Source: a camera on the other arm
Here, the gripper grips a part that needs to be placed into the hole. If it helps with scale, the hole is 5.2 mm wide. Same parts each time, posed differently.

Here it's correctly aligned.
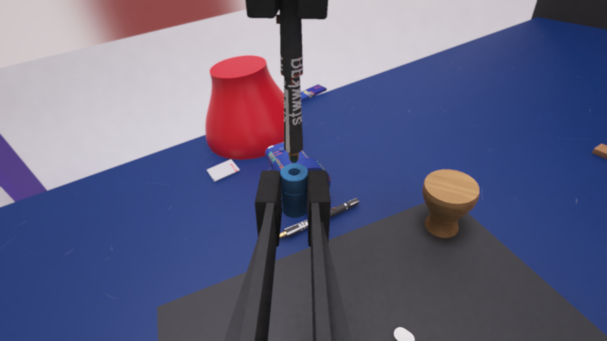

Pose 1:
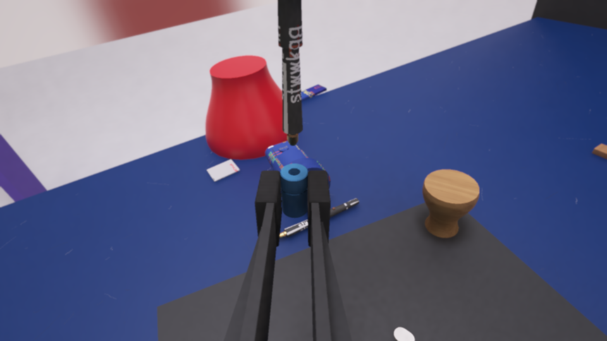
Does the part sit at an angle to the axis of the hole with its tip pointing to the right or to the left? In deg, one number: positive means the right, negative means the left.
0.0

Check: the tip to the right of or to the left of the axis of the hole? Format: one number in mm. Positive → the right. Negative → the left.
-0.2

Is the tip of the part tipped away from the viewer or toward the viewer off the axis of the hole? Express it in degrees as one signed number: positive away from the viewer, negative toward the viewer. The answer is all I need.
0.0
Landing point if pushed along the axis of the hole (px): [293, 175]

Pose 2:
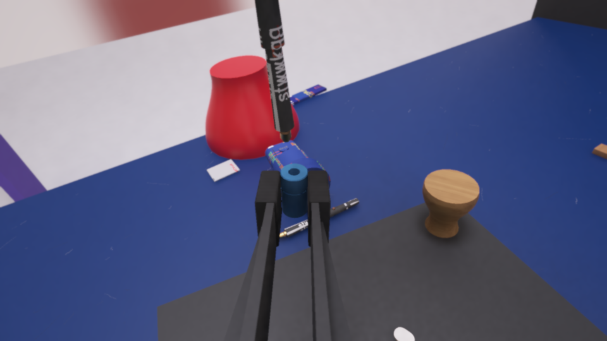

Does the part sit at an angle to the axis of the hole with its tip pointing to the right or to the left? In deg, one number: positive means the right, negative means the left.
4.7

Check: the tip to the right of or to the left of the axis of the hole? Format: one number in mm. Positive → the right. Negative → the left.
-2.9

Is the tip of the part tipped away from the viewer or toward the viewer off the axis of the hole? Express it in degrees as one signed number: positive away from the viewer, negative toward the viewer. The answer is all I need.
2.3
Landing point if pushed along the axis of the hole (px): [287, 170]

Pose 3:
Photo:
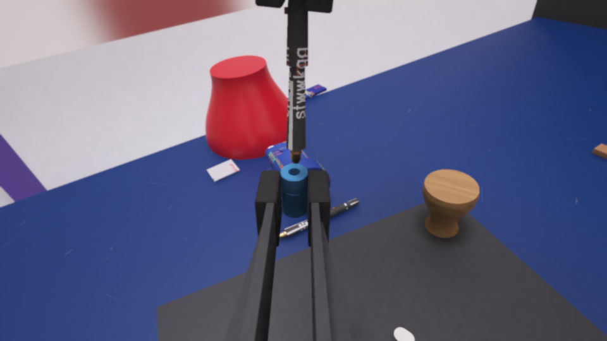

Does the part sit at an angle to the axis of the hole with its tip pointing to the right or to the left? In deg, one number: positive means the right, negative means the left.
-1.7

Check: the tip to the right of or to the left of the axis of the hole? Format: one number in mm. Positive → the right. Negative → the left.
0.8

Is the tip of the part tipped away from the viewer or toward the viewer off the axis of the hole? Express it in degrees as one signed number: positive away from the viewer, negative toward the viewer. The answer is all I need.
-11.7
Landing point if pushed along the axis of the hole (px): [296, 176]

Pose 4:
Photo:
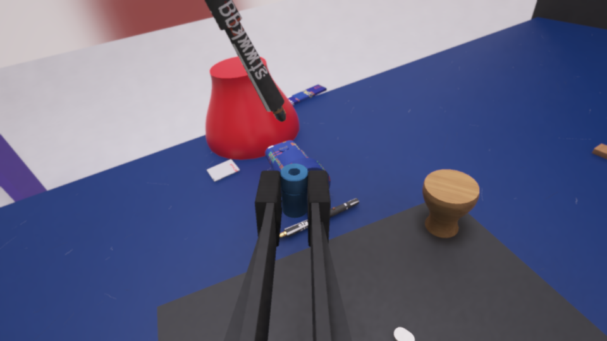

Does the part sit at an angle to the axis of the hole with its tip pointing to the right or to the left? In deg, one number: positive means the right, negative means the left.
23.2

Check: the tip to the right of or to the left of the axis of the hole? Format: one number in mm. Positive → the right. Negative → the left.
-3.9

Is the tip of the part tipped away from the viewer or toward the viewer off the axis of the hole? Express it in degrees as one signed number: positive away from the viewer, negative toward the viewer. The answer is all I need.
0.5
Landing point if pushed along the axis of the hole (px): [285, 169]

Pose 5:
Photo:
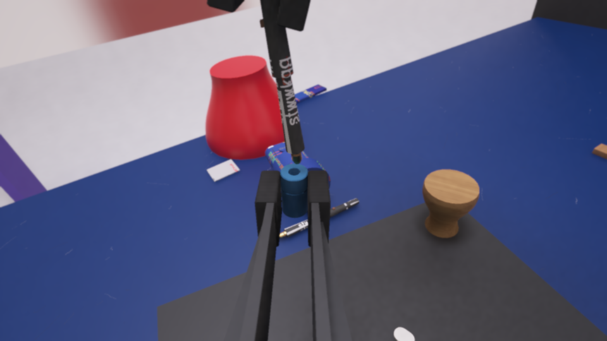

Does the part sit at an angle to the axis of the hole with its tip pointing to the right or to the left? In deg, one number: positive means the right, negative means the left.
7.2

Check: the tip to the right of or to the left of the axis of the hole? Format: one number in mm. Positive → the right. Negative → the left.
1.6

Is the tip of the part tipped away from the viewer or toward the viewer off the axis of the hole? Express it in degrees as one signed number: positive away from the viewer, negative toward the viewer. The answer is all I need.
-3.3
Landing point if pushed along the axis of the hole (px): [297, 170]
